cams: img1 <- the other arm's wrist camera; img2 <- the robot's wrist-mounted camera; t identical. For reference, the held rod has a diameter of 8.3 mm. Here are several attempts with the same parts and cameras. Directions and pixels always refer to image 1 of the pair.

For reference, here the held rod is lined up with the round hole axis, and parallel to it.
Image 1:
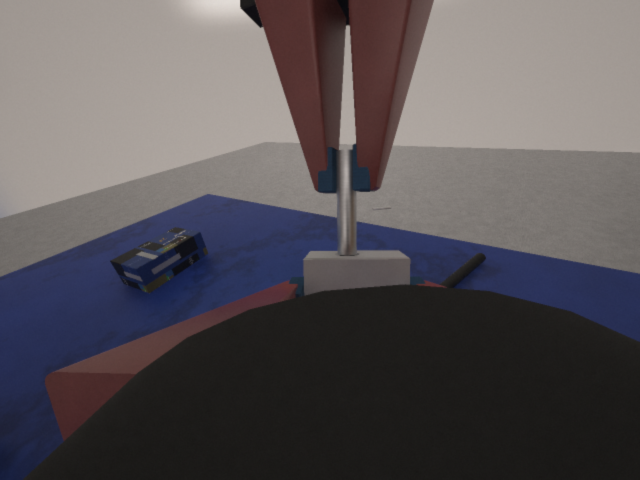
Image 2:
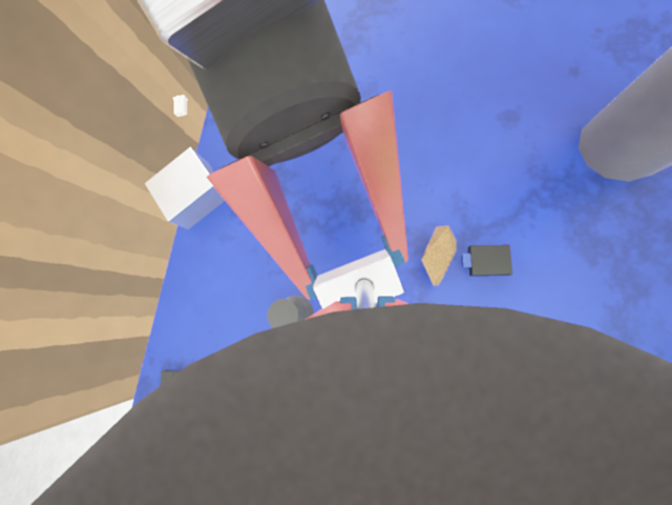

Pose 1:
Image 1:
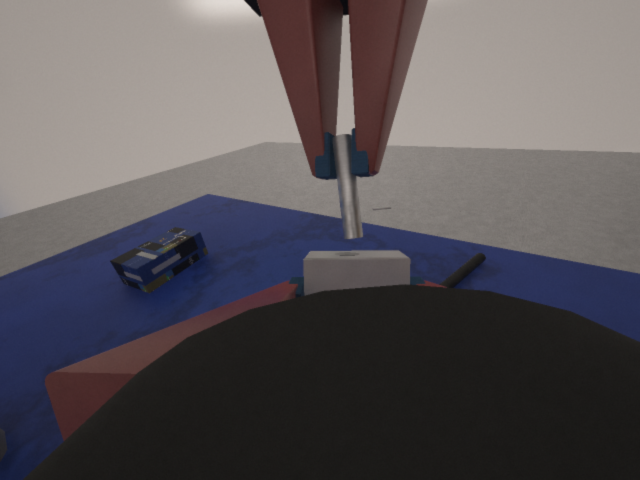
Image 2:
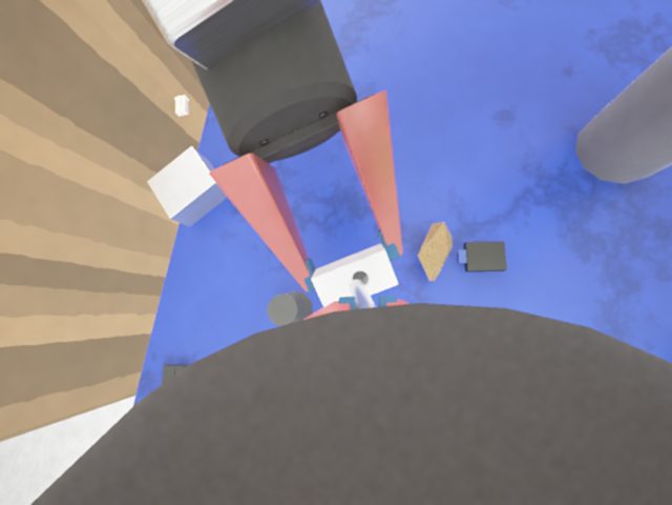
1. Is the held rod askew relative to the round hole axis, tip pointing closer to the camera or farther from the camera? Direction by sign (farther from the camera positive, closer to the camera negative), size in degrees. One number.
-3
